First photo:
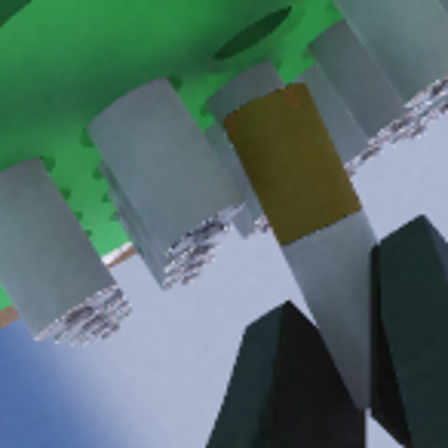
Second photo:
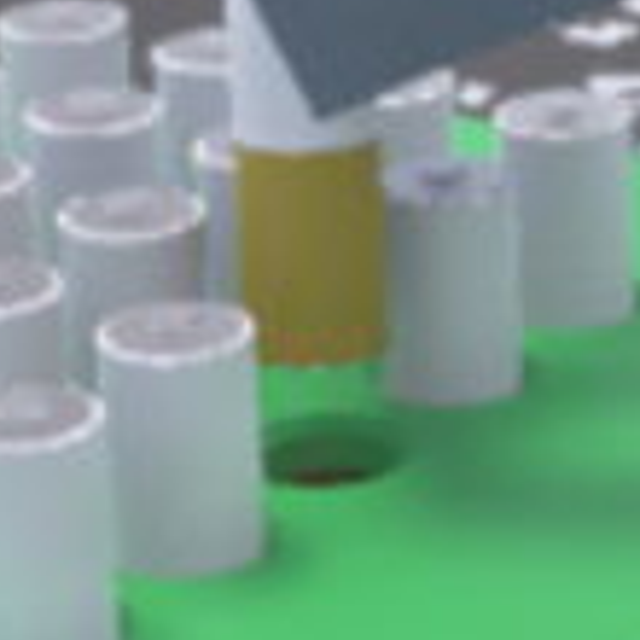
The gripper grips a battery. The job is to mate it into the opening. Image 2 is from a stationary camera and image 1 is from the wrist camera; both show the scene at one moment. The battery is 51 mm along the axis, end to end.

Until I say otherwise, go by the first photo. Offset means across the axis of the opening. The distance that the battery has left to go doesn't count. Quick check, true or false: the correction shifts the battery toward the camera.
True

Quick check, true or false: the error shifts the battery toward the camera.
False

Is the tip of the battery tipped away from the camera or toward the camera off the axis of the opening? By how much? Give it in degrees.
toward, 2.6 degrees

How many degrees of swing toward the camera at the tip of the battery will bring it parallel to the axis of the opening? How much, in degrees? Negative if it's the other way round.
-2.6

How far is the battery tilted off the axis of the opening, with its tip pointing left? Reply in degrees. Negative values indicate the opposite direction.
-8.6

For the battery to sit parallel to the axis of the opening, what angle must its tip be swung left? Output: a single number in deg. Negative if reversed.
8.6
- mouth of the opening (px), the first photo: (256, 40)
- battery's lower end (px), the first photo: (263, 101)
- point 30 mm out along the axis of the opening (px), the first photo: (363, 201)
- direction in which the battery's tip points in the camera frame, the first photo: [-0.42, -0.90, -0.12]
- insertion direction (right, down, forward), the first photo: [-0.55, -0.83, -0.07]
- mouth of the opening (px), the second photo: (325, 449)
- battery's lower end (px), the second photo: (316, 352)
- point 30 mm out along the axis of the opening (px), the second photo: (311, 162)
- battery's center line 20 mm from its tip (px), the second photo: (308, 153)
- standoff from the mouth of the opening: 8.3 mm
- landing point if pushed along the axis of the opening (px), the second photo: (320, 430)
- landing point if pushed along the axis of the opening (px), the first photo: (235, 58)

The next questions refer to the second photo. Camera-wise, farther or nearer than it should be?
Farther

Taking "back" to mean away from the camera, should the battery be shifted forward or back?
forward
